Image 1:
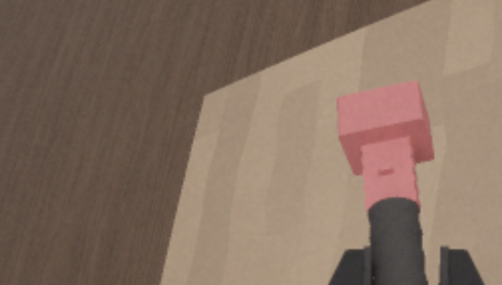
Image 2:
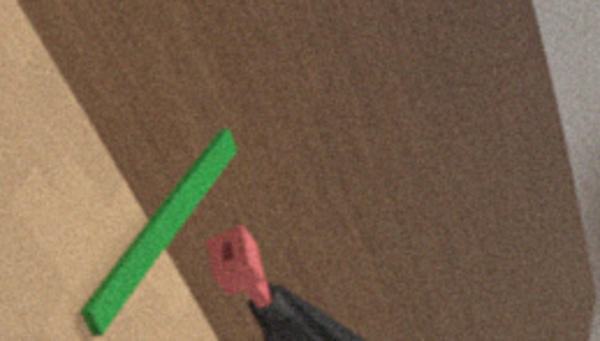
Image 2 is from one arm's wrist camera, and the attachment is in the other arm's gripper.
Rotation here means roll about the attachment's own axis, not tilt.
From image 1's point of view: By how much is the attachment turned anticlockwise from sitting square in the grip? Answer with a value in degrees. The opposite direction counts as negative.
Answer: 12

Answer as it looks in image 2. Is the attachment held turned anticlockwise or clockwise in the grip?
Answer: Clockwise

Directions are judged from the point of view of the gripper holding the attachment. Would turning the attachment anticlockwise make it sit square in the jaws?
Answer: No
